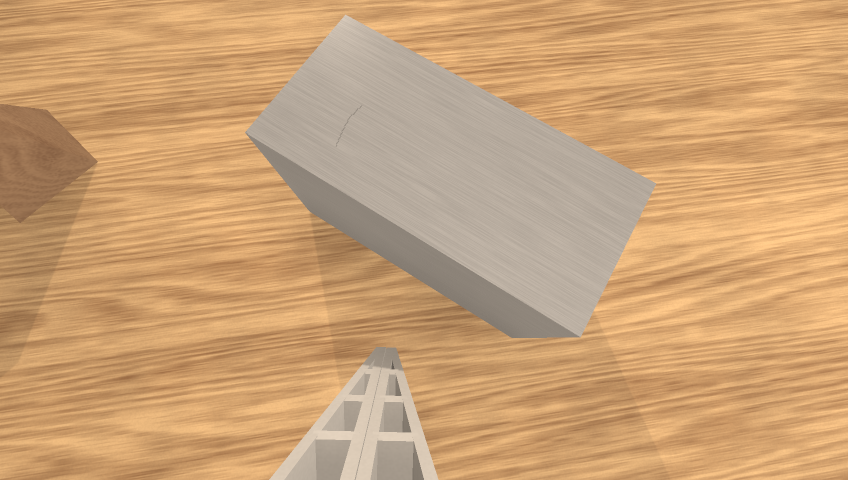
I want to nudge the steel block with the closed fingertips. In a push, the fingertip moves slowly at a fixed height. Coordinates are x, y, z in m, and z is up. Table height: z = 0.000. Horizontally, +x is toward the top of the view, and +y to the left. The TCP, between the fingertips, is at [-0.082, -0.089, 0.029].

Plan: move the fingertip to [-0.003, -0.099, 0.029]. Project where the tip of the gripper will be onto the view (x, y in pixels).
[414, 160]

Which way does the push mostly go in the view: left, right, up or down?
up

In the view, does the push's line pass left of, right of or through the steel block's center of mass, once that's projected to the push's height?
Left of it

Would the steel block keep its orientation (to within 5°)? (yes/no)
no

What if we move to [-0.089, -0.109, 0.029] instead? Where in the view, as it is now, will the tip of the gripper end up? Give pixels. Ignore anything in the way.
[440, 377]

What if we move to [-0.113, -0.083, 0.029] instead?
[365, 451]

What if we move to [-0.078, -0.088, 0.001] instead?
[388, 345]
